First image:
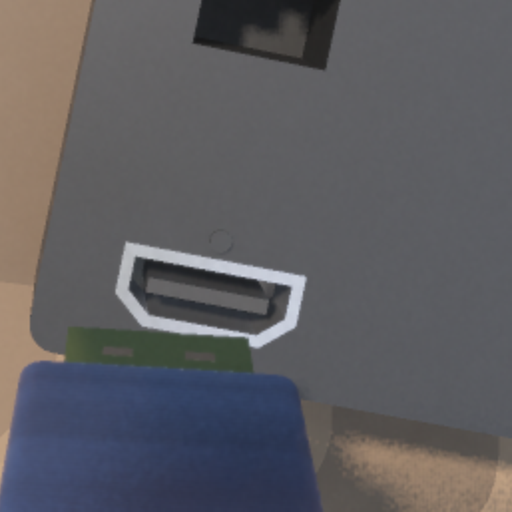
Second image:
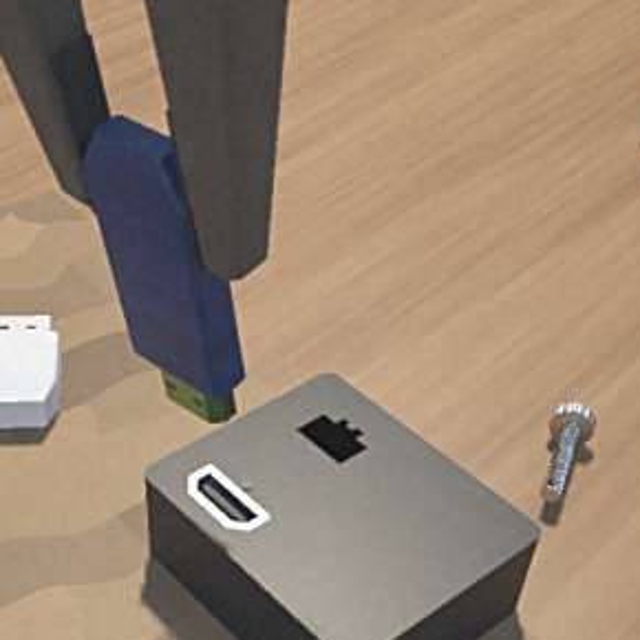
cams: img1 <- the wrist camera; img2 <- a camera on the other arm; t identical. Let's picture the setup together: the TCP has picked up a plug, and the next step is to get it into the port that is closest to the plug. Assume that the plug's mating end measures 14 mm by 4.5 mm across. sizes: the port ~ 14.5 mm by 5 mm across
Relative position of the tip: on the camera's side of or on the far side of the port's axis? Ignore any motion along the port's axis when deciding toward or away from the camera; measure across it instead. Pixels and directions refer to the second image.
Far side
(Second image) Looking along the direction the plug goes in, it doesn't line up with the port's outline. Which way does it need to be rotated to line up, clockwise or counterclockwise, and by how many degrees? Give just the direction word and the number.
clockwise 7.8
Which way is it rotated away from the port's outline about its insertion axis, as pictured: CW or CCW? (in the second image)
CCW
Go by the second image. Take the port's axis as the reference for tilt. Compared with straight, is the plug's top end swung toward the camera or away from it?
The top end is swung toward the camera.
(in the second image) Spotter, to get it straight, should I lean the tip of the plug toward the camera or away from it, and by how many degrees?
Toward the camera, 5.9°
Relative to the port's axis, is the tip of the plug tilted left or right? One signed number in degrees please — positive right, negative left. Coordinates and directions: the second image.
8.2
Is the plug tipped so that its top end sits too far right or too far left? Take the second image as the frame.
left
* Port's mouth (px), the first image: (208, 298)
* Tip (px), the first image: (156, 357)
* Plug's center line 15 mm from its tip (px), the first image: (157, 451)
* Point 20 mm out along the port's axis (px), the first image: (229, 356)
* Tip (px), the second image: (197, 403)
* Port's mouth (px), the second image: (223, 499)
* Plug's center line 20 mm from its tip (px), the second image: (177, 312)
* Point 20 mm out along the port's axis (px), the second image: (224, 413)
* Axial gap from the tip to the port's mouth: 0.019 m
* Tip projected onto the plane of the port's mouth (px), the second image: (199, 485)
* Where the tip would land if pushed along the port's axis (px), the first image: (145, 301)
